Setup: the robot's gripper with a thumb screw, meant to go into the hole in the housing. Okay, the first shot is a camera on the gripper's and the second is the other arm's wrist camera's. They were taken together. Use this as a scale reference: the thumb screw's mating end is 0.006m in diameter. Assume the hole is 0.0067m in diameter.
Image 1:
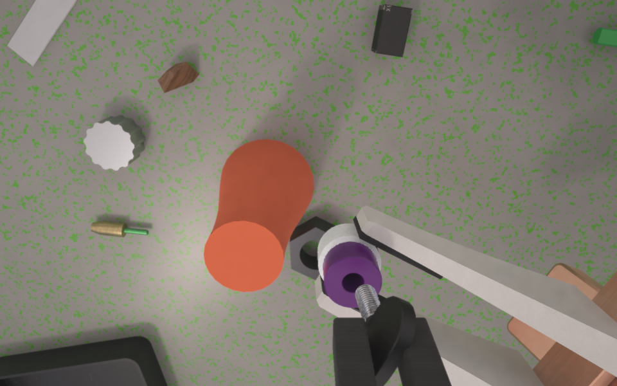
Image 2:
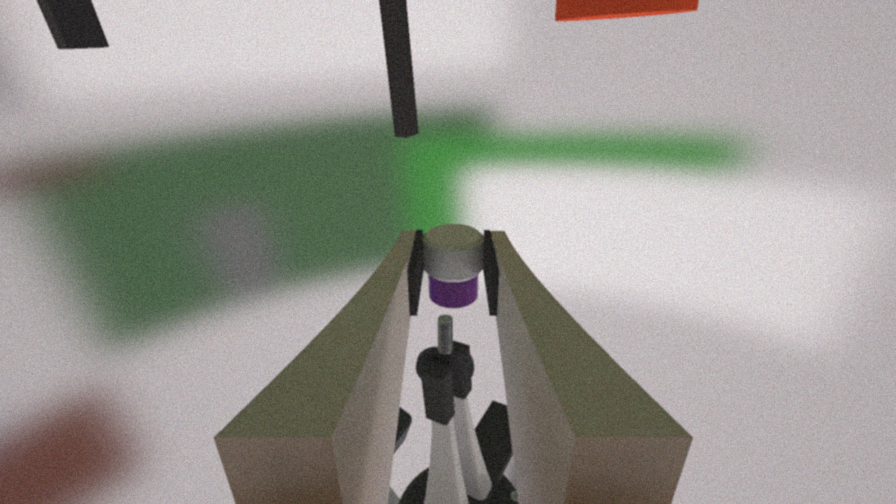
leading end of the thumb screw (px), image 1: [365, 293]
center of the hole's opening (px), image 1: [353, 283]
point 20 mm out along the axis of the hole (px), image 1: [360, 321]
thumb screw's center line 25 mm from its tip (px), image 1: [385, 351]
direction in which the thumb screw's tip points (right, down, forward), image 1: [-0.07, -0.33, 0.94]
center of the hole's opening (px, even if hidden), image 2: [453, 295]
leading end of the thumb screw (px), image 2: [445, 318]
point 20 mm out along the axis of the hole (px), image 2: [453, 339]
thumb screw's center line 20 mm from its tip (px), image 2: [445, 362]
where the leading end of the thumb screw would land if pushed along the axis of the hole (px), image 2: [445, 296]
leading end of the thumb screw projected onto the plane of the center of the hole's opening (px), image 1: [361, 277]
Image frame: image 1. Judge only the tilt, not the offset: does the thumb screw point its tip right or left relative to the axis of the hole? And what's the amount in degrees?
left, 4 degrees
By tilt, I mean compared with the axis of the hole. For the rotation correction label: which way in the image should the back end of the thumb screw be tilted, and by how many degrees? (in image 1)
Left, 4°
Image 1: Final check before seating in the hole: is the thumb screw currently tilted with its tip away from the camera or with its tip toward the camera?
It is tilted with its tip 2° toward the camera.
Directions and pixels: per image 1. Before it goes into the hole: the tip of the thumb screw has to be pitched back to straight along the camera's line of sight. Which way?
Away from the lens
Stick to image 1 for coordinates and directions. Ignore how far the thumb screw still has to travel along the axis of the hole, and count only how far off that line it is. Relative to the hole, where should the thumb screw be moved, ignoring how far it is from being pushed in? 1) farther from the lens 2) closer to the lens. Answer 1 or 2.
1
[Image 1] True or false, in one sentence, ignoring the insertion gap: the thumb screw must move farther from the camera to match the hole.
True, it must move farther from the camera.
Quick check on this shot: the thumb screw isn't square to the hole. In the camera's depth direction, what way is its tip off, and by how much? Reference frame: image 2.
Away from the camera, 4°
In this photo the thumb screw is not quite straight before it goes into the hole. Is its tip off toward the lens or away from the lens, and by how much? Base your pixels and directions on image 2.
Away from the lens, 4°
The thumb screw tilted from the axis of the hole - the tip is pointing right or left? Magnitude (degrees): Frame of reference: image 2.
right, 1 degree
